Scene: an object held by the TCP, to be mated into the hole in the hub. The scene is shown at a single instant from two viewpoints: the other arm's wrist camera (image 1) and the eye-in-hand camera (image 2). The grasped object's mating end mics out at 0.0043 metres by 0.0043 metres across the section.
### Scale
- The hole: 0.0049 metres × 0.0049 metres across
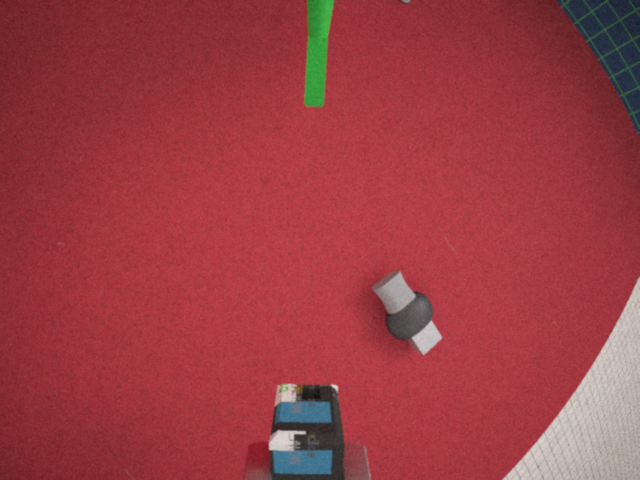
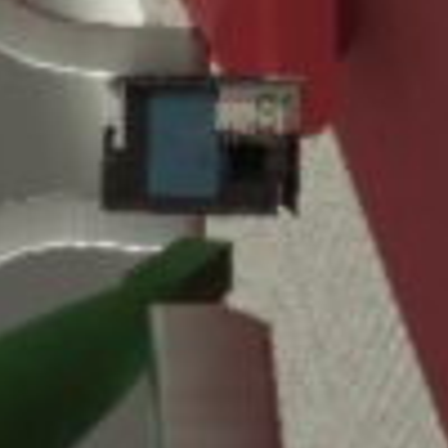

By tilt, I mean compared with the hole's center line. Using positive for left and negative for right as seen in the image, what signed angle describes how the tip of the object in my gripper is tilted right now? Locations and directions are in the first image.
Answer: 2°
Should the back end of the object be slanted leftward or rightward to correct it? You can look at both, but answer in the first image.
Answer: It should be slanted leftward.
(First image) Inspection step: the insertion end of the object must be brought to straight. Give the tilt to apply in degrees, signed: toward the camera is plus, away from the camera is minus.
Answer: 11°
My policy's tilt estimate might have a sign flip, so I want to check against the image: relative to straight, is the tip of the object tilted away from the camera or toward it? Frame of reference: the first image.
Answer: The tip is tilted away from the camera.
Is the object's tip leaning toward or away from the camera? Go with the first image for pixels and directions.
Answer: It's leaning away from the camera.
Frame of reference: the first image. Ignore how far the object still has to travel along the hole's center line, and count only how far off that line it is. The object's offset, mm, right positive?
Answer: -1 mm
